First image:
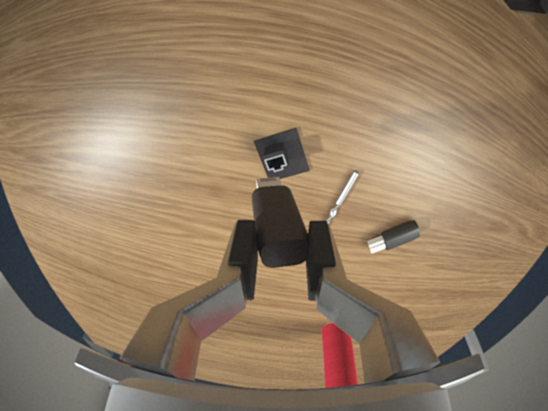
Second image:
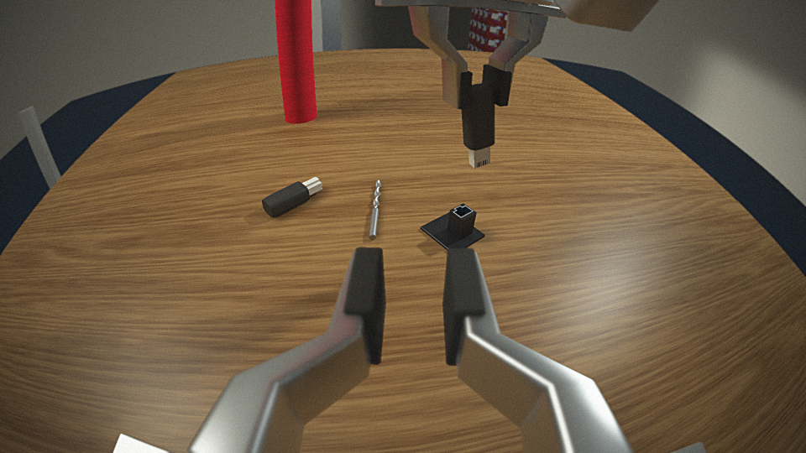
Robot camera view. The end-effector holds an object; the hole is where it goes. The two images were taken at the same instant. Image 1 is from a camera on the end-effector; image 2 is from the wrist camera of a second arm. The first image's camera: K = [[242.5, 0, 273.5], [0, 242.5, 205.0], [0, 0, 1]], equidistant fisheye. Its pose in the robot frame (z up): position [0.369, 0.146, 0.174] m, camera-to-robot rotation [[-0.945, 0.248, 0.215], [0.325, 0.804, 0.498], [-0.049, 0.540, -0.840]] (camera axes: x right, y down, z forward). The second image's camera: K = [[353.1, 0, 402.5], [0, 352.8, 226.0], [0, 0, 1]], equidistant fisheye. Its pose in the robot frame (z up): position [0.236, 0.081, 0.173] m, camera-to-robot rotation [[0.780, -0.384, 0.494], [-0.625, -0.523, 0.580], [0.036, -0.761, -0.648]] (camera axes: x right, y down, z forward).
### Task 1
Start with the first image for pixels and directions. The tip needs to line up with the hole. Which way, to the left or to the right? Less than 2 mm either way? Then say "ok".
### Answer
Right

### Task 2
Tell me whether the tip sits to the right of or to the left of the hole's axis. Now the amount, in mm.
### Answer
Left, 2.9 mm

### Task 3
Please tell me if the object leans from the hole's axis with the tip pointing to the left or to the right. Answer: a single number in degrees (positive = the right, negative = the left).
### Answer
-11

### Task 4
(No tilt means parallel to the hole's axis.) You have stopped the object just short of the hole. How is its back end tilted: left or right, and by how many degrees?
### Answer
Right, 11°

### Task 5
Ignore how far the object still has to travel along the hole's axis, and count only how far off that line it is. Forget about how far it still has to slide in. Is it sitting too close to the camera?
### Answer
Yes

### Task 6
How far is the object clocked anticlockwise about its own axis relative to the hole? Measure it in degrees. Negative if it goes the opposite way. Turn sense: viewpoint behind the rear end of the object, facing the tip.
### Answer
-18

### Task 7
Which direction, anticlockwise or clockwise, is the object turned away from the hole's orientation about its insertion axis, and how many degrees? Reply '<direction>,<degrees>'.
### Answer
clockwise,18
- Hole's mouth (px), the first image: (275, 162)
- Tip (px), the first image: (267, 183)
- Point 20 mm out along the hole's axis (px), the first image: (274, 175)
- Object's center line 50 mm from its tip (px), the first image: (285, 252)
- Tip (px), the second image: (479, 163)
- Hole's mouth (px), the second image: (463, 211)
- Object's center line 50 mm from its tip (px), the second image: (477, 90)
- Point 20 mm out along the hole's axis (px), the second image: (467, 188)
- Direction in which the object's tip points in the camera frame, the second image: [0.15, 0.72, 0.68]
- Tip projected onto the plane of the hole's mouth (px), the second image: (469, 216)
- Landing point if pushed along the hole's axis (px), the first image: (272, 154)

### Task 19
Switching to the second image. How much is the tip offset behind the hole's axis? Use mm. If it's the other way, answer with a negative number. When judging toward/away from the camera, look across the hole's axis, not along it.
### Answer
-3.8

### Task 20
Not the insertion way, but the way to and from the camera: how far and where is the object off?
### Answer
3.8 mm too close to the camera

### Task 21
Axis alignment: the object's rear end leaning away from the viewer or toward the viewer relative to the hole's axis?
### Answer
Toward

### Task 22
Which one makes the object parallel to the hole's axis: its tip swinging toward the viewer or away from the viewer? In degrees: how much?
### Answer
Toward, 5°
